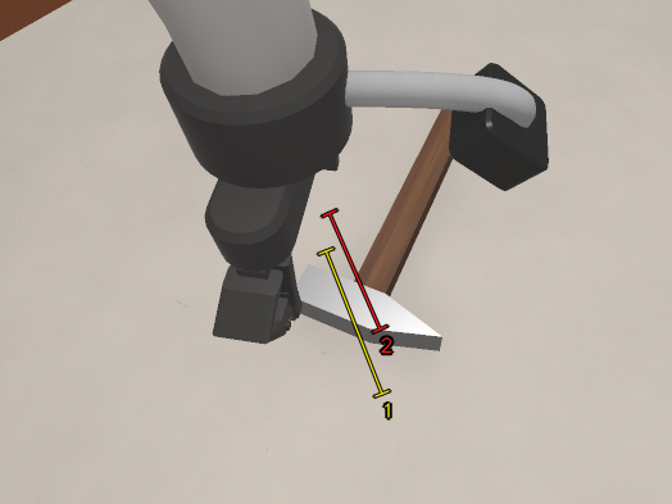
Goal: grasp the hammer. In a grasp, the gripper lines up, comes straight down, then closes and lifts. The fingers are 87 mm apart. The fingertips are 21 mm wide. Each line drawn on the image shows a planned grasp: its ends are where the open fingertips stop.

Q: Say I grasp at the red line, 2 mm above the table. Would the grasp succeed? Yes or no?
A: No
